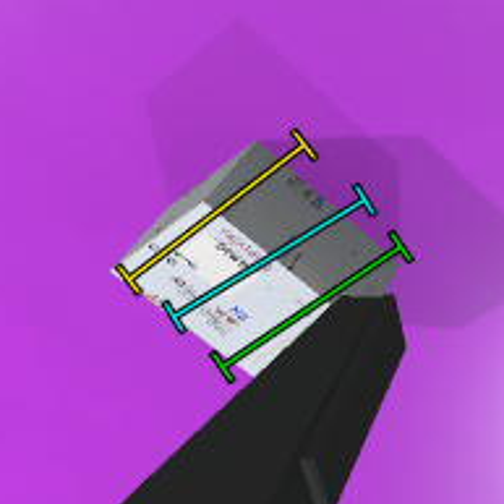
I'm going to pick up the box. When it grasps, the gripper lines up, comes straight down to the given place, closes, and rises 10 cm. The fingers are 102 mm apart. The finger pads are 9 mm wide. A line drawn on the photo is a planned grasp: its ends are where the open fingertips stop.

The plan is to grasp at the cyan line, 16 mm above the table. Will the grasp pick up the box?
Yes.
